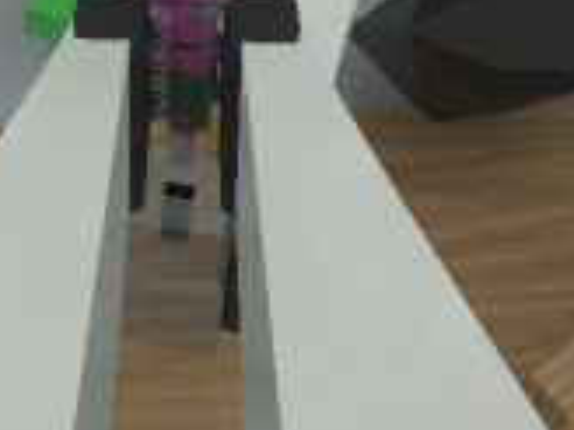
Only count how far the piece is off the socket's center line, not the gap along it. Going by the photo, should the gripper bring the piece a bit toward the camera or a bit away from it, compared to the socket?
A bit away from the camera, 1 mm.
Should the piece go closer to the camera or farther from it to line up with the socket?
Farther
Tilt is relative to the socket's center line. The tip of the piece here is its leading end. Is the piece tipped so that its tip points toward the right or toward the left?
Its tip points toward the right.
